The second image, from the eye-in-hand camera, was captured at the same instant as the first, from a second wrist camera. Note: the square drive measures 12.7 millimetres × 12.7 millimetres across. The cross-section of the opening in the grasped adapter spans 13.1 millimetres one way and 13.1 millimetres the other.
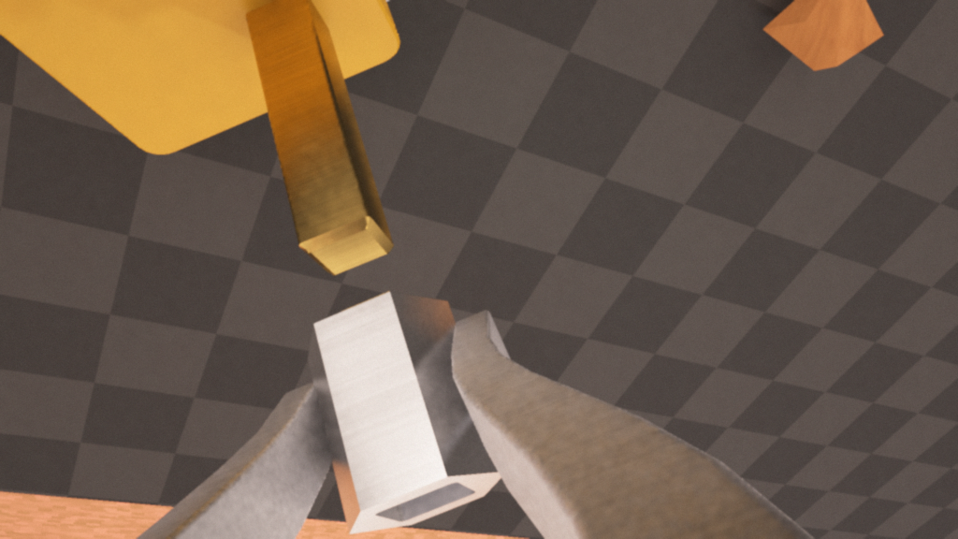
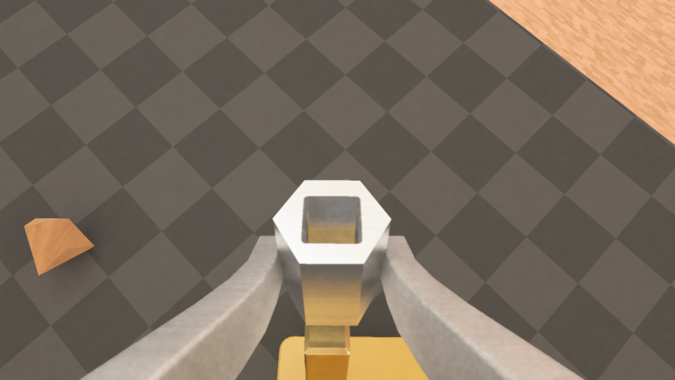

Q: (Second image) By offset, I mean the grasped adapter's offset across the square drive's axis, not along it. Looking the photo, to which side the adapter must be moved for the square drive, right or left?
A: Left
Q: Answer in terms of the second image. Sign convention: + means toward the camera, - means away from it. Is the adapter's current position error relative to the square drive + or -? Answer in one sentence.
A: The error is -.
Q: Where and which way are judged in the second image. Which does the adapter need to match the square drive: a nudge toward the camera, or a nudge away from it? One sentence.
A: It needs a nudge toward the camera.
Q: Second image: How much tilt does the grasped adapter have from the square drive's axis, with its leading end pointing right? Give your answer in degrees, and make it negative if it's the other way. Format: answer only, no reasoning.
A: +1
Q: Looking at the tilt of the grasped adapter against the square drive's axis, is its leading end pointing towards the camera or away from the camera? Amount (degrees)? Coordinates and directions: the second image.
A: Away, 1 degree
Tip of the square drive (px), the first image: [350, 253]
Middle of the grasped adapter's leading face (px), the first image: [376, 329]
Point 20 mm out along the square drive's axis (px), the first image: [378, 361]
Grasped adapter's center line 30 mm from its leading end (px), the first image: [427, 501]
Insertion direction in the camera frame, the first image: [-0.30, -0.85, 0.43]
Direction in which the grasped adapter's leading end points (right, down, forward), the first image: [-0.32, -0.84, 0.45]
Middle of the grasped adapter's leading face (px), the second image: [331, 286]
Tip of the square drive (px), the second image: [327, 330]
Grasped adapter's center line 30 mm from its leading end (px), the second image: [331, 219]
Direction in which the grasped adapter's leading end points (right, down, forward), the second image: [0.00, 0.65, 0.76]
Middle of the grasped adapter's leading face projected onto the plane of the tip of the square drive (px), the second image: [331, 305]
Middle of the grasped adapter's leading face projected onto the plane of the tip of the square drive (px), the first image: [361, 272]
